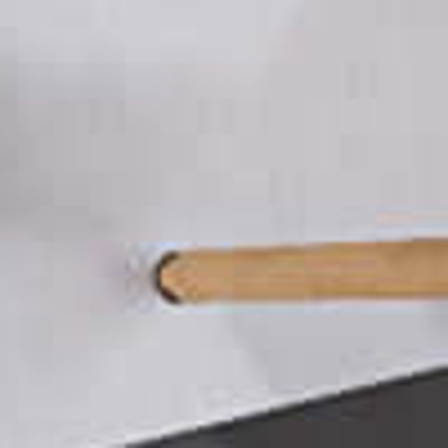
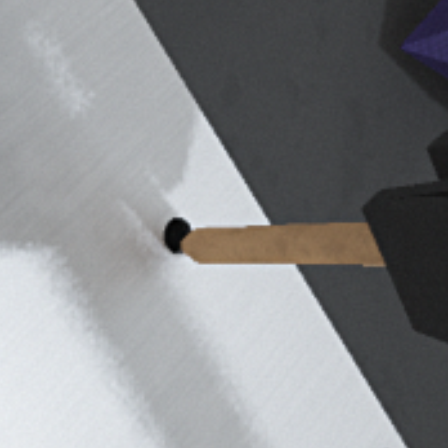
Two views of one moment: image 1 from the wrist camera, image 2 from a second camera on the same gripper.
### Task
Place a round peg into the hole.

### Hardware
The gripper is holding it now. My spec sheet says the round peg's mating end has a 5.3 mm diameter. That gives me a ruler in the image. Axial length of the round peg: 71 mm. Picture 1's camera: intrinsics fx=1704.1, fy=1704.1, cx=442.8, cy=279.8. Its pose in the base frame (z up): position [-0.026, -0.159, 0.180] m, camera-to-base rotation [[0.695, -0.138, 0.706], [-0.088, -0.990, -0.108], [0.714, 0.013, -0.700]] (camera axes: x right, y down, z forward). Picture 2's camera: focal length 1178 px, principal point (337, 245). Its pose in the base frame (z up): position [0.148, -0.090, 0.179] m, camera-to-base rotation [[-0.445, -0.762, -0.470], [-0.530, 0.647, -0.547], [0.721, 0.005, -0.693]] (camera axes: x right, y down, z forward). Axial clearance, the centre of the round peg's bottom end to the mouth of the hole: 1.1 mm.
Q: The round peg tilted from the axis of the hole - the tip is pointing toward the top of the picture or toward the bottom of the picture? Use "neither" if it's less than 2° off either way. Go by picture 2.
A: neither

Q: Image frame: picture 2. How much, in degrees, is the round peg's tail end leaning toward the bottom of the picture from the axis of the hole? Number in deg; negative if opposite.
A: -1

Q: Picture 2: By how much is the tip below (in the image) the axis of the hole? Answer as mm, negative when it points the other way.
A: 1

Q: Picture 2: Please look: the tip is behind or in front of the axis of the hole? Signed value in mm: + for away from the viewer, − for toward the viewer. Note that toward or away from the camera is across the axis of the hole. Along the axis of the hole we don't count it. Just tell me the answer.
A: 1

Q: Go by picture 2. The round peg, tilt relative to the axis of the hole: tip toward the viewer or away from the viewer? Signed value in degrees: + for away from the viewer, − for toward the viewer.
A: 3

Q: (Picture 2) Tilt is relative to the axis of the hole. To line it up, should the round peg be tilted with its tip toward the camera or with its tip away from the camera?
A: Tilt it 3° with its tip toward the camera.
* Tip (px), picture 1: (169, 277)
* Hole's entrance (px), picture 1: (177, 277)
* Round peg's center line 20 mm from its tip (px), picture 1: (306, 272)
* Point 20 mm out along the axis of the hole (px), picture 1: (307, 280)
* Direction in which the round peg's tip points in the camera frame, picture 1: [-0.74, 0.02, 0.67]
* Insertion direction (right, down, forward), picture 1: [-0.71, -0.01, 0.70]
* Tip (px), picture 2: (187, 245)
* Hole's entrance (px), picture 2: (178, 235)
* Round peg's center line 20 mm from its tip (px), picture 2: (274, 244)
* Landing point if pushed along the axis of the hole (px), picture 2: (183, 245)
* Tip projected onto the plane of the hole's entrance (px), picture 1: (162, 277)
